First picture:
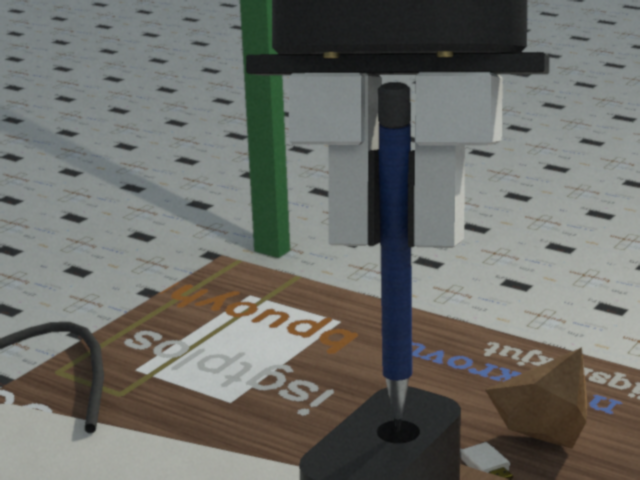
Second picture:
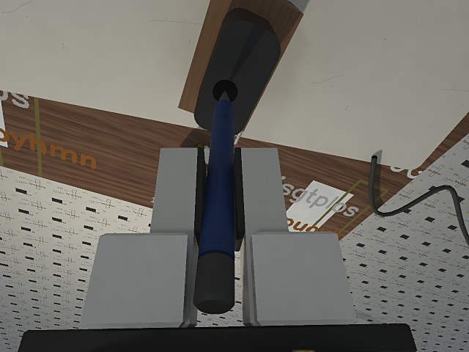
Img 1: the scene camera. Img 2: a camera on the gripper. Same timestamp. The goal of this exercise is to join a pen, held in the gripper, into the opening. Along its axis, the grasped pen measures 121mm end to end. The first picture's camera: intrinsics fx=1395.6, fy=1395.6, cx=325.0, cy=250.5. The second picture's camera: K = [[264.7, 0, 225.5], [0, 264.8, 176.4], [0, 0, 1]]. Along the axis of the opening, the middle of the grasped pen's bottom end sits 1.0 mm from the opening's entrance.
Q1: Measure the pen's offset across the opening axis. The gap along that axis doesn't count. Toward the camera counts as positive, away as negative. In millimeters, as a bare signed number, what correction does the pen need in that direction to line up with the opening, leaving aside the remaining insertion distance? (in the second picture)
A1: -1.3
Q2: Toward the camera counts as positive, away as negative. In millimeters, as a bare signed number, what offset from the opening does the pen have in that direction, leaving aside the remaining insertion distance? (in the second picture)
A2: 1.3
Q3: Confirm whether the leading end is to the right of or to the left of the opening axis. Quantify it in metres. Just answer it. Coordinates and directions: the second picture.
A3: 0.0002 m left
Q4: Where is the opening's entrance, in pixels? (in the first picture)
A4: (398, 431)
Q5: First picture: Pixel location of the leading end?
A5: (398, 431)
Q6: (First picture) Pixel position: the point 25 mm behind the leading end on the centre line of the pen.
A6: (397, 366)
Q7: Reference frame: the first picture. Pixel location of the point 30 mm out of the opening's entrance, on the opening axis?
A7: (397, 353)
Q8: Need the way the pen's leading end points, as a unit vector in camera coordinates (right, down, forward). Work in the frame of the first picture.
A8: [0.03, 0.91, 0.42]
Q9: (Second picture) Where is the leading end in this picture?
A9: (224, 90)
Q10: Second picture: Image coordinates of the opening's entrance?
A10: (225, 92)
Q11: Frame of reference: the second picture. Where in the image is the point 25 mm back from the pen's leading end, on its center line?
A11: (223, 111)
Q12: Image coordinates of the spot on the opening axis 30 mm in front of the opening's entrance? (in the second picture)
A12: (223, 117)
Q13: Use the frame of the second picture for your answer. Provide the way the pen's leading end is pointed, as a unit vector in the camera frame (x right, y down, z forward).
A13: [0.02, -0.66, 0.75]
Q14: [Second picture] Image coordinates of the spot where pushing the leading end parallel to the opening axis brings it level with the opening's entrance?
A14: (224, 89)
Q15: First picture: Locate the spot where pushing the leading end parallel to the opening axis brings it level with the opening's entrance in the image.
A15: (398, 433)
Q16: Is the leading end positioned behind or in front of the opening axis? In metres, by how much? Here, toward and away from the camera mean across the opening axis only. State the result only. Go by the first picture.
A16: 0.0013 m in front
